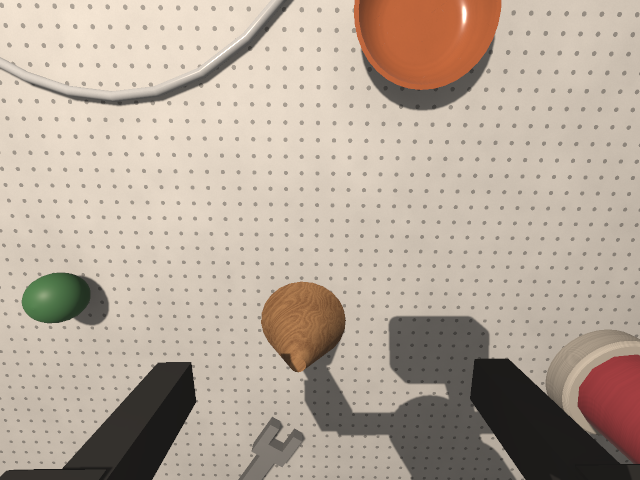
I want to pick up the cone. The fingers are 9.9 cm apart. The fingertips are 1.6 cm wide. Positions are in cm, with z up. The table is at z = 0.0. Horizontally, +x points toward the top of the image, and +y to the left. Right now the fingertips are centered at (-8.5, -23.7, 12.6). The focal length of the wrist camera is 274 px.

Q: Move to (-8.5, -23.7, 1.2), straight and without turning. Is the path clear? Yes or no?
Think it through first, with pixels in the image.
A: Path of the gripper's tip: (332, 377) to (326, 274)
Height above the table: 12.6 cm to 1.2 cm
Nothing is in the way.
Answer: Yes
